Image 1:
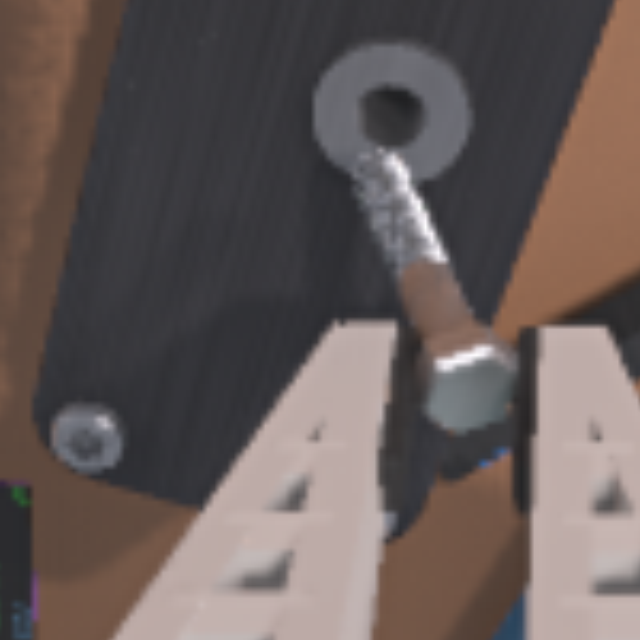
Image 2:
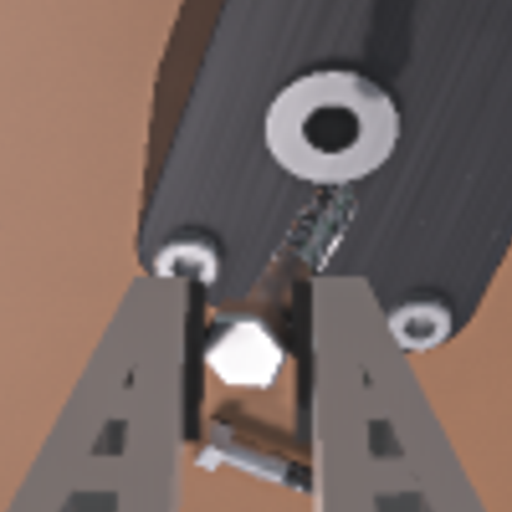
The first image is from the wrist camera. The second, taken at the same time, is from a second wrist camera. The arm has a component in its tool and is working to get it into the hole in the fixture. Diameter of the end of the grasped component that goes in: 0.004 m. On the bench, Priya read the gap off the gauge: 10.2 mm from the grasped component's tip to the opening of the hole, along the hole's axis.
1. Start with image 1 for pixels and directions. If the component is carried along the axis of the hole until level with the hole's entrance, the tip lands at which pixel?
(389, 107)
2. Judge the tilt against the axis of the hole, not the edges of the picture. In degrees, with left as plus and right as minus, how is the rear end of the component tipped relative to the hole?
-19°
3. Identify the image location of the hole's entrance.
(390, 116)
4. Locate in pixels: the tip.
(377, 172)
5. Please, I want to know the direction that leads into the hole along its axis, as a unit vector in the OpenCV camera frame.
[0.00, -0.47, 0.88]
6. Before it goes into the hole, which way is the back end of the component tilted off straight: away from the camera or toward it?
The back end is tilted 2° away from the camera.
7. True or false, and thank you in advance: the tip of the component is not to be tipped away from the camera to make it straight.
False
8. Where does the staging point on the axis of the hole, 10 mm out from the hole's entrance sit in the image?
(378, 180)
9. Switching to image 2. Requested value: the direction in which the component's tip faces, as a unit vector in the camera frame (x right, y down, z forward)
[0.32, -0.28, 0.91]
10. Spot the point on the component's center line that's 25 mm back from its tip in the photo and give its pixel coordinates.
(241, 353)
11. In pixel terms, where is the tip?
(336, 199)
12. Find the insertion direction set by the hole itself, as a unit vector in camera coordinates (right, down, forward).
[0.00, -0.39, 0.92]
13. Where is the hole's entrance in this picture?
(331, 128)
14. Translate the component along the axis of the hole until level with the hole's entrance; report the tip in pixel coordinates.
(332, 135)
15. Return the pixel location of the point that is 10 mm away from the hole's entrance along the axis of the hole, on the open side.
(336, 190)
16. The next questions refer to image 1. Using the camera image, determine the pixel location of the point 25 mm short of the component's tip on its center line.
(473, 394)
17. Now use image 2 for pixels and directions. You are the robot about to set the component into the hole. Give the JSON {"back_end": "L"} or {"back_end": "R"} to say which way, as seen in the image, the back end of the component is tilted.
{"back_end": "L"}
